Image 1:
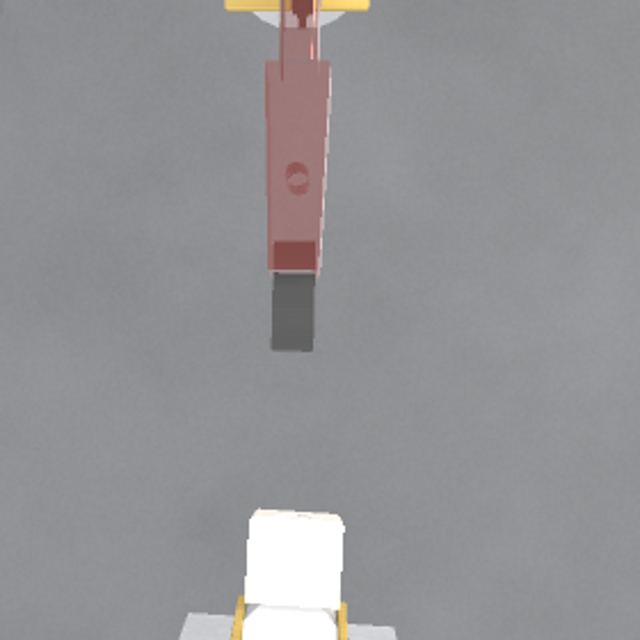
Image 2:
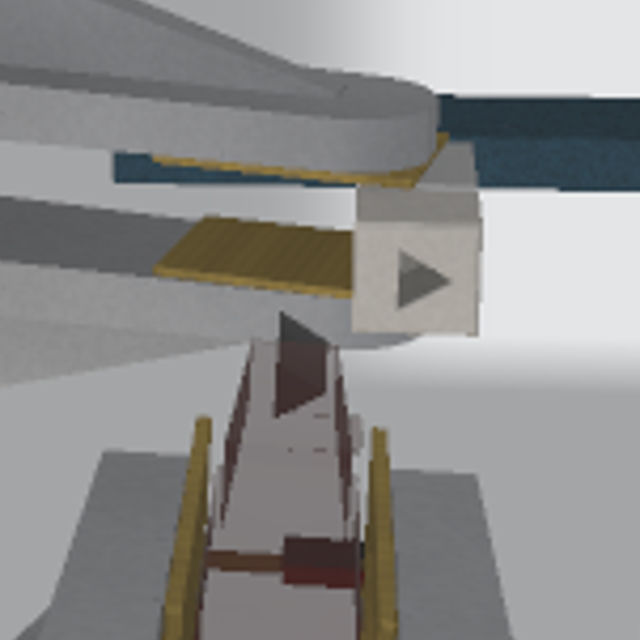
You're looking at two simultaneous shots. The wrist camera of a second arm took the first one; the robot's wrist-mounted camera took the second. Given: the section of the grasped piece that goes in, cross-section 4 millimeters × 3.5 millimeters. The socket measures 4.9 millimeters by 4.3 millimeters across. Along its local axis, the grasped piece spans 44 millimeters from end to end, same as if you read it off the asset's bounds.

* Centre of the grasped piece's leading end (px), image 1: (292, 352)
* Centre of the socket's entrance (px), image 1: (297, 515)
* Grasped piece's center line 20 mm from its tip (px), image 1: (297, 145)
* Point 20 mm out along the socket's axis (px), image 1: (309, 321)
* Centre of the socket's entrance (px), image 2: (417, 280)
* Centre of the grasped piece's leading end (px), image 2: (295, 337)
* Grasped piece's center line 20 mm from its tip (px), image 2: (288, 448)
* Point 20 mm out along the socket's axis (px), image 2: (421, 382)
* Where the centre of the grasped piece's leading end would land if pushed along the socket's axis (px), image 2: (303, 259)
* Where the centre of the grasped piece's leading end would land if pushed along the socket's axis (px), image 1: (282, 521)

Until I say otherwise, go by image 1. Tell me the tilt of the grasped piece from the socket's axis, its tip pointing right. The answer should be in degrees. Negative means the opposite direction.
2

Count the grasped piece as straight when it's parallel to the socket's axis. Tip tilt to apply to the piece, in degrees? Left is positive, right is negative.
+2°

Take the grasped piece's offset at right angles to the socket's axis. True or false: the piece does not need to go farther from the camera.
False

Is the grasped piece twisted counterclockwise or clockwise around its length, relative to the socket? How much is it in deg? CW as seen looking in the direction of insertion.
2° clockwise

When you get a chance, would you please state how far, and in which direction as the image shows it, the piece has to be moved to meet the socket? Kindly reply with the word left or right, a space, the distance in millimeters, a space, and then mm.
right 1.4 mm

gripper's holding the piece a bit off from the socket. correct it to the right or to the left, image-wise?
to the right

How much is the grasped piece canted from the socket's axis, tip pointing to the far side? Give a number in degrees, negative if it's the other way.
-1

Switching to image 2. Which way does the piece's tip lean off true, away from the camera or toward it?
Away
